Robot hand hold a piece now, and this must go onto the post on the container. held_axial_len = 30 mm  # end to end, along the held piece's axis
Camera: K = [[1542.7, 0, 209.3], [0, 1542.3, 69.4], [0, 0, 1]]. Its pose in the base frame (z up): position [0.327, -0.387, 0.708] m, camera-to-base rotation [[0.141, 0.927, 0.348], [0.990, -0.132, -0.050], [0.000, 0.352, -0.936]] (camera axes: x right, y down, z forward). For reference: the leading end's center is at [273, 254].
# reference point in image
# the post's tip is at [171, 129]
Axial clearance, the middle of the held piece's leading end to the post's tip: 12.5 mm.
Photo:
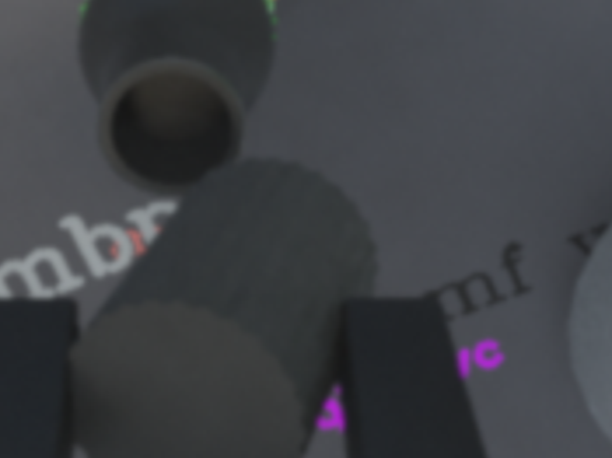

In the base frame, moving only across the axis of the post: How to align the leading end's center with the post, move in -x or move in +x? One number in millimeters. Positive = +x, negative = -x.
-10

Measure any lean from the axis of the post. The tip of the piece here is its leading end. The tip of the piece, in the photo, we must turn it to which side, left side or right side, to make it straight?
left

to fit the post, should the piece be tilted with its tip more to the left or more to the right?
left

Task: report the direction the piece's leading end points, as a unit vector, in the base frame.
[0.03, 0.30, -0.95]

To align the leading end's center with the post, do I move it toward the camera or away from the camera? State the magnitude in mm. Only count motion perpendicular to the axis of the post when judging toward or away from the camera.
Toward, 9 mm

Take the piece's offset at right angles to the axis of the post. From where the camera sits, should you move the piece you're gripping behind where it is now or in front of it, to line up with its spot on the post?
In front

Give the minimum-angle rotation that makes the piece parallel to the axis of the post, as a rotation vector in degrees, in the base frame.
[-17, 2, 0]
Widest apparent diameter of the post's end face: 150 px
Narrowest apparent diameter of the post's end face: 137 px
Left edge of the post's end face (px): [96, 130]
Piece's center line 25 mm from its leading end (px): [197, 385]
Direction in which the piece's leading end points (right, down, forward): [0.30, -0.34, 0.89]
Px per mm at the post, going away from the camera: 8.7
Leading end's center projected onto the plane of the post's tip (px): [269, 201]
